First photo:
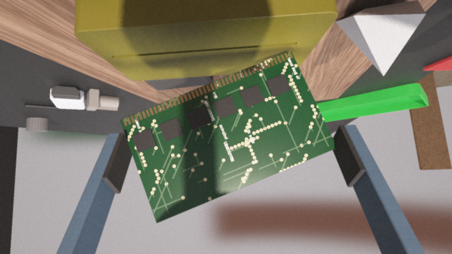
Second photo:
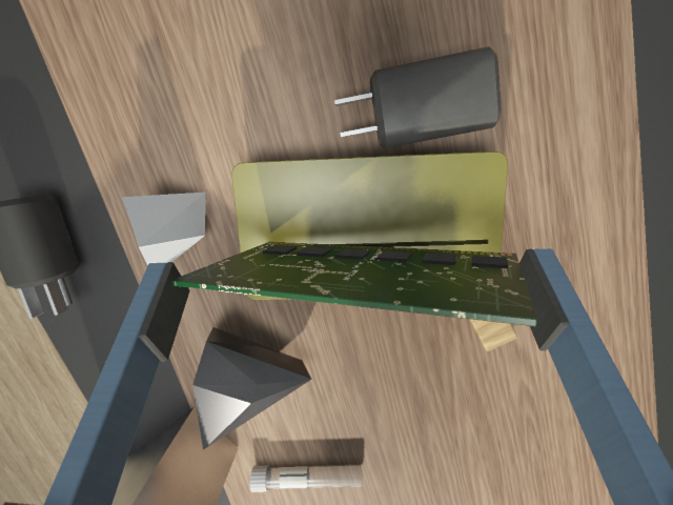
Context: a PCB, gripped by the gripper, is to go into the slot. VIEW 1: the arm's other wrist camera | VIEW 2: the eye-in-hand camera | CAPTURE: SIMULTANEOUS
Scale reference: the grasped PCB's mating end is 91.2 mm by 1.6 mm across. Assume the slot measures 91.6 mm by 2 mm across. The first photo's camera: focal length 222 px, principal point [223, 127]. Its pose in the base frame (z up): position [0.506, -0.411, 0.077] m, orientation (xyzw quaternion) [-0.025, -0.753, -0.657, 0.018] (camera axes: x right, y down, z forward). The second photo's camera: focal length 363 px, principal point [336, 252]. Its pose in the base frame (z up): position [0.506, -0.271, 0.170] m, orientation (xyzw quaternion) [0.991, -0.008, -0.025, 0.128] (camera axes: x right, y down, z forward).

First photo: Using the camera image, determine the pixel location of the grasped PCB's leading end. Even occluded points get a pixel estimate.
[206, 85]
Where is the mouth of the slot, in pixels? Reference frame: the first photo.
[203, 50]
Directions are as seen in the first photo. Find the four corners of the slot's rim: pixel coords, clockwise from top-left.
[115, 55], [293, 42], [292, 44], [117, 57]
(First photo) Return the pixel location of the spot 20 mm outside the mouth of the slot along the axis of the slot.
[205, 89]
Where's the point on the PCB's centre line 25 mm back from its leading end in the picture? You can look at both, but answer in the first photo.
[225, 131]
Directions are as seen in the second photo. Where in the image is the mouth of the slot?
[374, 245]
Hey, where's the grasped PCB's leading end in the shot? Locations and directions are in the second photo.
[377, 248]
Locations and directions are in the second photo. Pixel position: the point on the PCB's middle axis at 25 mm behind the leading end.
[355, 267]
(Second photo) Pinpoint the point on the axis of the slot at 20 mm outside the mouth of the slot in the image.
[378, 258]
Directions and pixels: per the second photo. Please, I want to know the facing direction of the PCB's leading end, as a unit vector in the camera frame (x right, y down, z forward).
[0.37, -0.24, 0.90]
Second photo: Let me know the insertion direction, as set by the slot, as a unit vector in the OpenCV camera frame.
[0.05, -0.25, 0.97]
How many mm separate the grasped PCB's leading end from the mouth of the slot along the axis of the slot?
17.0 mm
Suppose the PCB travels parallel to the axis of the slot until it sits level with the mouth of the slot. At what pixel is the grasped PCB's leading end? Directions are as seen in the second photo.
[374, 238]
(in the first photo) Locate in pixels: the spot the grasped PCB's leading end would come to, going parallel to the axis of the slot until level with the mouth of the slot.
[204, 53]
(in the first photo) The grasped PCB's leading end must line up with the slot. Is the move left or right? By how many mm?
0.3 mm left
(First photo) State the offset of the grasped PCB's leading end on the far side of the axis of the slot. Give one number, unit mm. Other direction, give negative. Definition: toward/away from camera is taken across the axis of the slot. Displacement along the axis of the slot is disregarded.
2.8
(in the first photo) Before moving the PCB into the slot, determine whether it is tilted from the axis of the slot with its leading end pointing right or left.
left
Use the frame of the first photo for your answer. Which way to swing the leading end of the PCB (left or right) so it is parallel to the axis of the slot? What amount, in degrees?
19 deg right
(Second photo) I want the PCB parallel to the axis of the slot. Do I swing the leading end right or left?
left
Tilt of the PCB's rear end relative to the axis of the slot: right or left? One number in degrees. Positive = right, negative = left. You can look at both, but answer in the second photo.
-19
